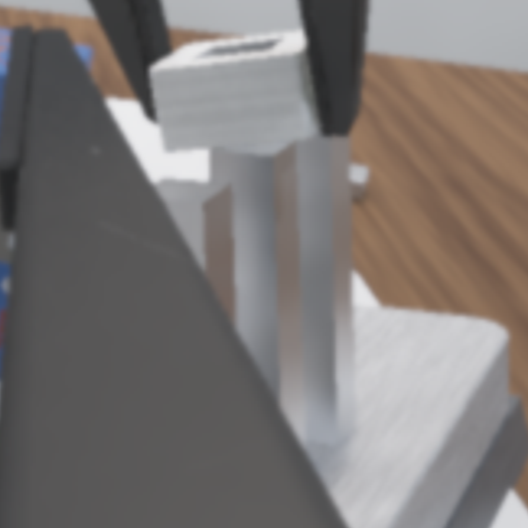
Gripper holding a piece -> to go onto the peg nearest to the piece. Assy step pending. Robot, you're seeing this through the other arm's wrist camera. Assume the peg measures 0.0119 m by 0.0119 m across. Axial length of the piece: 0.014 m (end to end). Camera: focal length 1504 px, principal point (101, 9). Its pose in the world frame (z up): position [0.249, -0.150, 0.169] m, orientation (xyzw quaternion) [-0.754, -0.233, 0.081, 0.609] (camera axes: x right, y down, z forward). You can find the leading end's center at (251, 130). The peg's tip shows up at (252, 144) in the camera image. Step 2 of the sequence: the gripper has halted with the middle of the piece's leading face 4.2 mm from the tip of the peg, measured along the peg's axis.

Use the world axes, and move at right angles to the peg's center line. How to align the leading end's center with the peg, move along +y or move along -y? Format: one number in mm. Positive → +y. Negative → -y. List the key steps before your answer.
Move right ≈ 0.0 mm, along [0.90, 0.37, 0.22]
Move farther from the camera ≈ 6.4 mm, along [-0.36, 0.93, -0.09]
y: 0.0 × 0.37 + 6.4 × 0.93 = 6.0 mm
Final answer: 6.0
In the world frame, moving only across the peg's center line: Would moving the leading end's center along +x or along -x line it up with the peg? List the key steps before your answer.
Move right ≈ 0.0 mm, along [0.90, 0.37, 0.22]
Move farther from the camera ≈ 6.4 mm, along [-0.36, 0.93, -0.09]
x: 0.0 × 0.9 + 6.4 × -0.36 = -2.3 mm
Final answer: -x
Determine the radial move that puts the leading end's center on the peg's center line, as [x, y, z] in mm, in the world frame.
[-2.3, 6.0, -0.5]
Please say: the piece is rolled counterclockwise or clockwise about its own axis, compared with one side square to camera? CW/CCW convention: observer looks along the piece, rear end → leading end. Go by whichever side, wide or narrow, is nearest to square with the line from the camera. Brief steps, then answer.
Across its leading end, its midline runs from (181, 137) to (324, 122)
Square to the camera, that would run from (178, 141) to (325, 118)
So it's rolled about 14° clockwise
Final answer: Clockwise
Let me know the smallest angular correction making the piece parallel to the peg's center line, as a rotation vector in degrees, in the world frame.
[0, 7, 0]
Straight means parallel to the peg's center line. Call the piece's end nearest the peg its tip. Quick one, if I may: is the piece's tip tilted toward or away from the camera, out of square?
Toward
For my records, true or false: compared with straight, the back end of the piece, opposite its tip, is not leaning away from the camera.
False
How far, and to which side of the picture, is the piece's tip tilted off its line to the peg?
7° to the right
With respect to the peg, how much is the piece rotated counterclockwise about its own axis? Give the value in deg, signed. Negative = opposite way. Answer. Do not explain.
9
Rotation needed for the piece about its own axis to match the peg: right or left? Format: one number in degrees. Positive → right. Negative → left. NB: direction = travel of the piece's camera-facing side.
-9
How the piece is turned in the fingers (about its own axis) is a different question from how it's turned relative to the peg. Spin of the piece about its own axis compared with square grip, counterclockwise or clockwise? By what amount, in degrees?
9° counterclockwise
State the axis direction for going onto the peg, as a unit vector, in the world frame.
[0.23, 0.00, -0.97]
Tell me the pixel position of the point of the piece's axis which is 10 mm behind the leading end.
(242, 72)
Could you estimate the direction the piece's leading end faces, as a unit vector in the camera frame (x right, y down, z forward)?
[0.16, 0.98, 0.09]
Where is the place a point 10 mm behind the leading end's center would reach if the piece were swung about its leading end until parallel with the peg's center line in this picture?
(249, 72)
